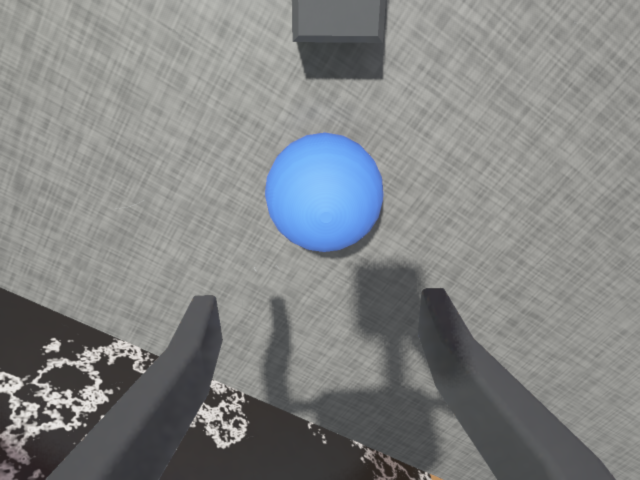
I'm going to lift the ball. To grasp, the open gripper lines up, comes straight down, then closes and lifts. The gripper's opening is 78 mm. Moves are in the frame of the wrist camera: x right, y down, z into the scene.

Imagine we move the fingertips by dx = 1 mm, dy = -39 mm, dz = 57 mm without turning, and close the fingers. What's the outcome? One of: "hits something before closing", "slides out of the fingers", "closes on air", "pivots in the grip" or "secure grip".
slides out of the fingers
